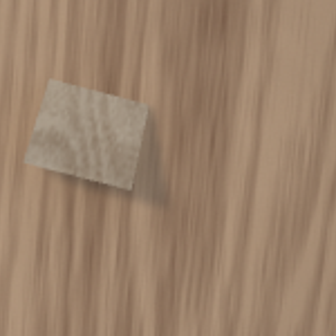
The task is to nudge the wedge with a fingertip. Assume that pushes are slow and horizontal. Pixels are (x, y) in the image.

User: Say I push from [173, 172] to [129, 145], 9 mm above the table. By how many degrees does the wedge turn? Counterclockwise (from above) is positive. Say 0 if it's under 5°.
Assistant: 9
